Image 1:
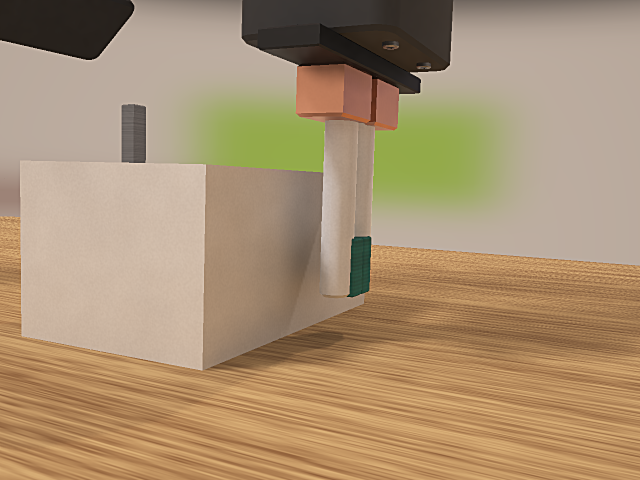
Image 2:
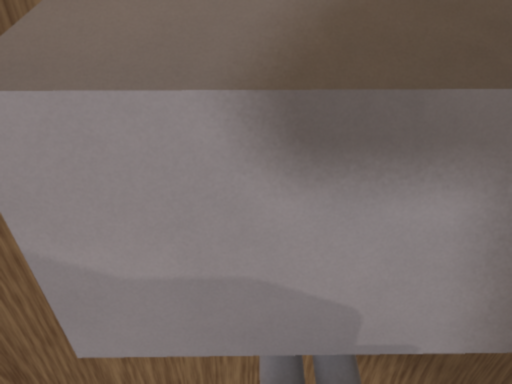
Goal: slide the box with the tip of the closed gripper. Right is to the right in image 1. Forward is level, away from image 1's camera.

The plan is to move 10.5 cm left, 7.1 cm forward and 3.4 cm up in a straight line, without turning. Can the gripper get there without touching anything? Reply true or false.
false
